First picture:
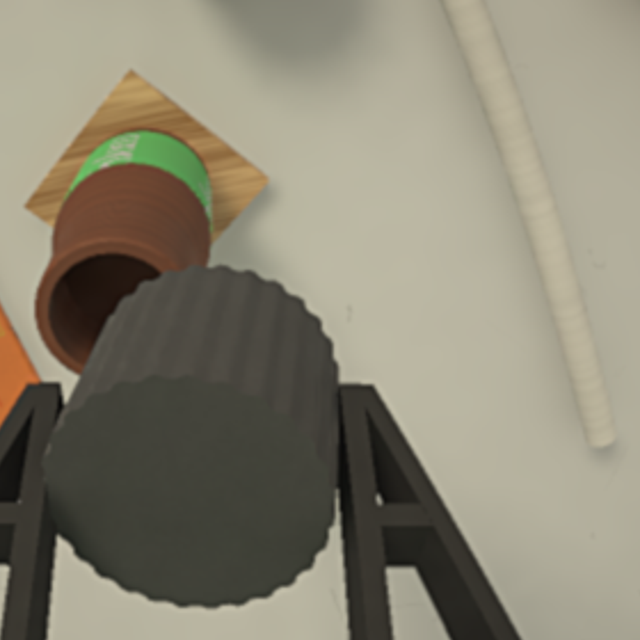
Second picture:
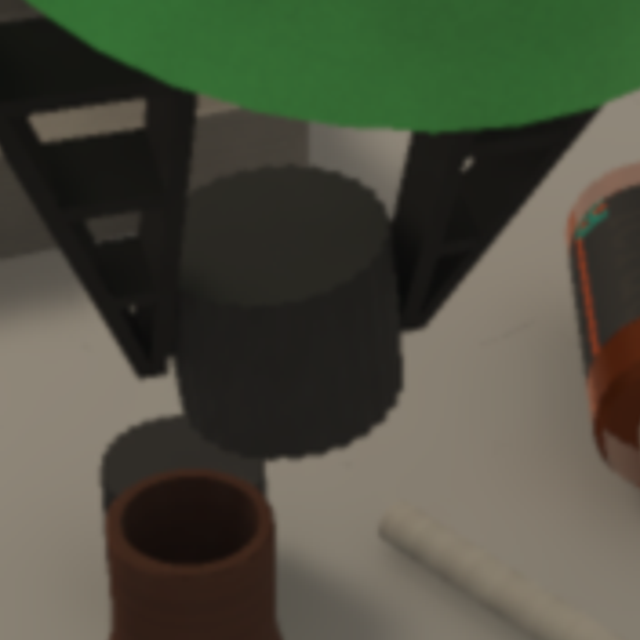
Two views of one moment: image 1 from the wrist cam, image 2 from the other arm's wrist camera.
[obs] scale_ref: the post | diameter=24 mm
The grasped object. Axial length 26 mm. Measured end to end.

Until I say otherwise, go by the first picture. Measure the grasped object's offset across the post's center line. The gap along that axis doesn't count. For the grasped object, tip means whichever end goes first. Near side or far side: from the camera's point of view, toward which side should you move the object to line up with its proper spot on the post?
Far side

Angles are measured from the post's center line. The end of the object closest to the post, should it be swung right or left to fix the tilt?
It should be swung left.

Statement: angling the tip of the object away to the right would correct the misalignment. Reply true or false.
false

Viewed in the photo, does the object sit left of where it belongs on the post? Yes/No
No

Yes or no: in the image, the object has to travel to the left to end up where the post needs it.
Yes

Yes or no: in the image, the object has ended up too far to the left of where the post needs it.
No

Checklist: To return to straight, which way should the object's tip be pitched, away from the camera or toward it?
The tip should be pitched 4° away from the camera.

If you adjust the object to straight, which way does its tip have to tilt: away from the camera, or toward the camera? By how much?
Away from the camera, 4 degrees

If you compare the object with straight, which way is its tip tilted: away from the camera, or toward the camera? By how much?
Toward the camera, 4 degrees
